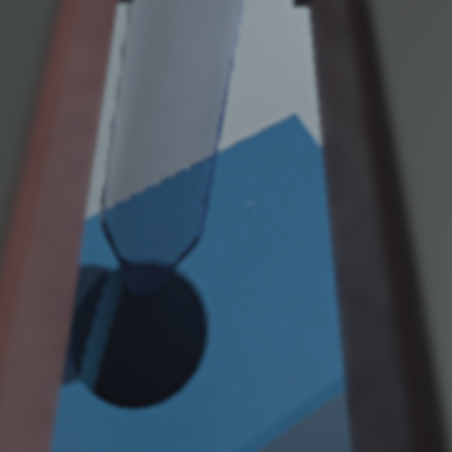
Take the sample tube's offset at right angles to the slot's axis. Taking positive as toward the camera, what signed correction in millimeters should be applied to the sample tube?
+3.0 mm

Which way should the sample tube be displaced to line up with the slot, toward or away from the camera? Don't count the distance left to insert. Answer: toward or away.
toward

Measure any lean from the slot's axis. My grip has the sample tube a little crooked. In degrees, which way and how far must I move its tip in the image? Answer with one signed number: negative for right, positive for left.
-6°

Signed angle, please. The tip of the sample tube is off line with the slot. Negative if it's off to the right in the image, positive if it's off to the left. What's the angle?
6°

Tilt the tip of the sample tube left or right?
Right
